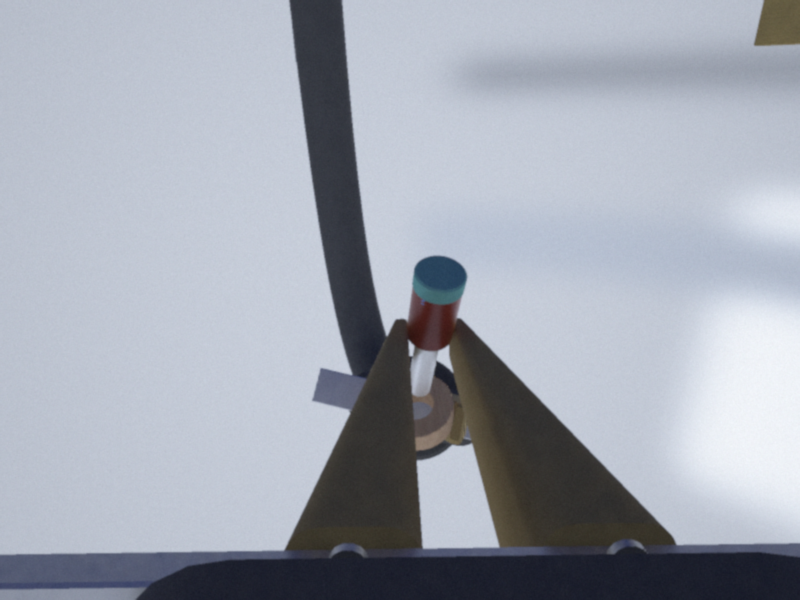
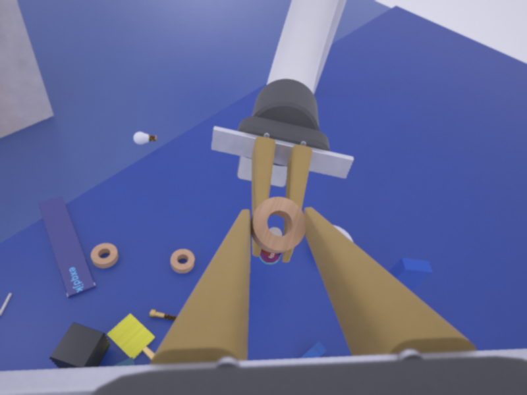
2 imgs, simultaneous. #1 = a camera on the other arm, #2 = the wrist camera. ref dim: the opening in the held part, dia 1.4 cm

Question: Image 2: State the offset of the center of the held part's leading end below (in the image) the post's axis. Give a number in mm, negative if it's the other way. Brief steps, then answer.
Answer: Leading end at (275, 227), post at (274, 234)
Gap along the axis ≈ 8.0 mm
Pushed straight on, it lands at (274, 230)
Its miss has a component of 3.9 px toward the top of the picture
Scale that way ≈ 1.68 px/mm
Offset = 3.9 / 1.68 = 2.3 mm
So: -2.3
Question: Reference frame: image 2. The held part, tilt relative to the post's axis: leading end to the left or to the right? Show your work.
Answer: Leading end at (275, 227)
10 mm back along its center line: (279, 223)
If it were straight, that would be at (276, 222)
The difference has a component of 3.4 px to the right
At about 1.87 px/mm, that's 3.4 / 1.87 = 1.8 mm
Its back end leans asin(1.8 / 10) = 10° that way, so its leading end points to the left
So: left
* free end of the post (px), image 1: (419, 387)
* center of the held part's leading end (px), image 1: (416, 403)
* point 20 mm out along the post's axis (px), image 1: (413, 414)
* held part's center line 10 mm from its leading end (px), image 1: (418, 416)
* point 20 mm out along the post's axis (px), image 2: (276, 225)
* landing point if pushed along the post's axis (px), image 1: (418, 392)
